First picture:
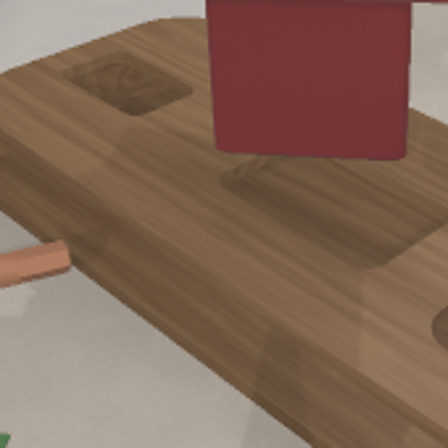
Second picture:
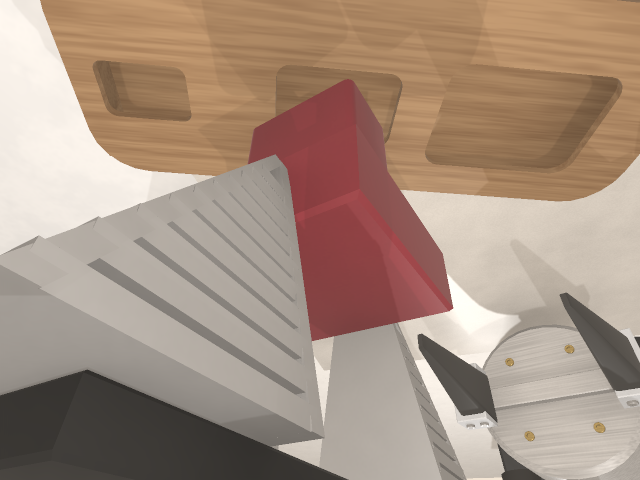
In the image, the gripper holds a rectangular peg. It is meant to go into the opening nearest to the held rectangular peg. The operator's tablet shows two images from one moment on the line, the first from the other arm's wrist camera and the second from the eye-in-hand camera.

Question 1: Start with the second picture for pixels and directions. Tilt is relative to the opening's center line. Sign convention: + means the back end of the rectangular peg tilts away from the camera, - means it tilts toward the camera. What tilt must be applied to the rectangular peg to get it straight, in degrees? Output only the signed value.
-5.7
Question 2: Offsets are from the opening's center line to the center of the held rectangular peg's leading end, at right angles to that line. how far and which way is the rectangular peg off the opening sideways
6.1 mm left
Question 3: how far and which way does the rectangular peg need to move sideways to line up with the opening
6.1 mm right
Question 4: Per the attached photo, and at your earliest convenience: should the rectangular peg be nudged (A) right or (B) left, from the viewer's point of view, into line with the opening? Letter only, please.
A
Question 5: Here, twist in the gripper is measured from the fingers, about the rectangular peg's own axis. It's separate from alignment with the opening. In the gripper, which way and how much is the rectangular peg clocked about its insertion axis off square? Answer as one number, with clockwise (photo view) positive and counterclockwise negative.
-3.4°
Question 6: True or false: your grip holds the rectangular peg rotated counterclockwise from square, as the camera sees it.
True
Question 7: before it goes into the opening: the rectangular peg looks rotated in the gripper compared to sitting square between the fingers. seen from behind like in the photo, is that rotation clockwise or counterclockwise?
counterclockwise
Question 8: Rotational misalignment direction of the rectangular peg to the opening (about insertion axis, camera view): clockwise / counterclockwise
counterclockwise
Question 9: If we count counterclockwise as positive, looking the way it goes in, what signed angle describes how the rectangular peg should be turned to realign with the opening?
-37.3°
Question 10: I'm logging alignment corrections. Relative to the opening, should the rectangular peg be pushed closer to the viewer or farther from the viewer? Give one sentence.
It should be pushed farther from the viewer.
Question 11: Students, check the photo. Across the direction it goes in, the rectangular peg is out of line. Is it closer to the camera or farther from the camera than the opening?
Closer
